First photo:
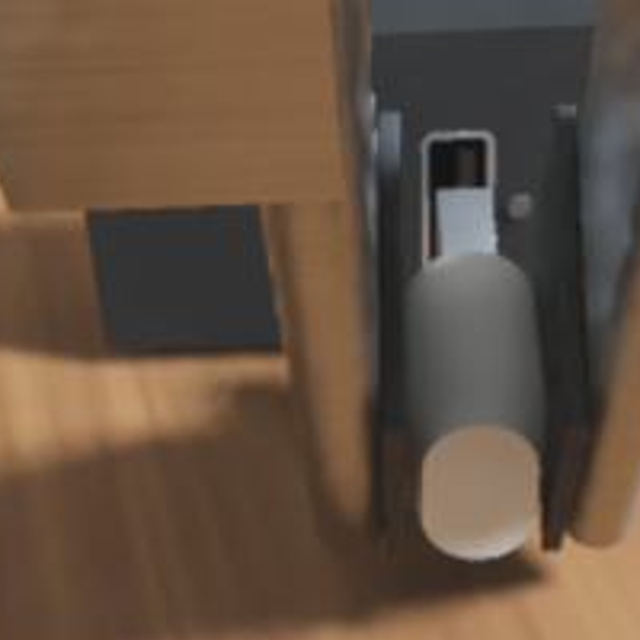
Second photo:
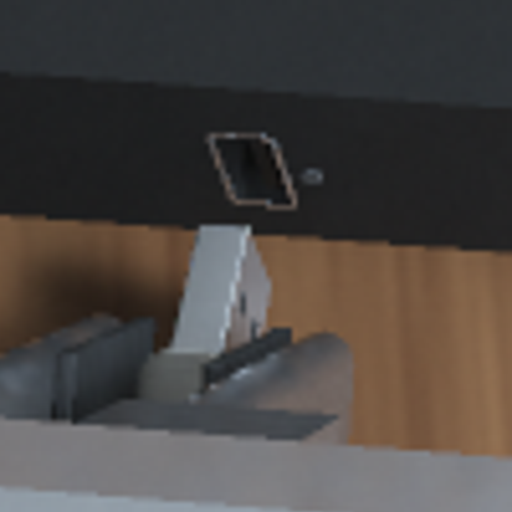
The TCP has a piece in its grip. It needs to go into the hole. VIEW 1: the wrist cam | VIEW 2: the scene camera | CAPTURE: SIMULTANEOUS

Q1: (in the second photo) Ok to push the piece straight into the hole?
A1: Yes. It's lined up and straight, so push it straight in.
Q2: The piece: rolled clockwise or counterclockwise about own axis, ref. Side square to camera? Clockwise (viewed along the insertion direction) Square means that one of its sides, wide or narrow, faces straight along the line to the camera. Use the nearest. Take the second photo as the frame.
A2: Counterclockwise
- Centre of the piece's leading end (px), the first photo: [462, 254]
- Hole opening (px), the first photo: [457, 207]
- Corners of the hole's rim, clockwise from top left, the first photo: [427, 139], [488, 136], [485, 271], [428, 273]
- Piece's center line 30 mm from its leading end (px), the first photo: [477, 466]
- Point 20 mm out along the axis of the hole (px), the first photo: [465, 329]
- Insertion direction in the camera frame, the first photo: [0.02, -0.72, 0.69]
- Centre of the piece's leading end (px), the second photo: [236, 254]
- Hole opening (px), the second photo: [252, 170]
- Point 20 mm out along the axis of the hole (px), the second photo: [205, 381]
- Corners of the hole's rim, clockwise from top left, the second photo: [211, 135], [269, 139], [293, 205], [236, 200]
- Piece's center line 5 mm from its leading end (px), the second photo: [224, 307]
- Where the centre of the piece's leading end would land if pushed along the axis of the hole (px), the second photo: [254, 171]
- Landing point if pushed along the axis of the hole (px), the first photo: [459, 207]
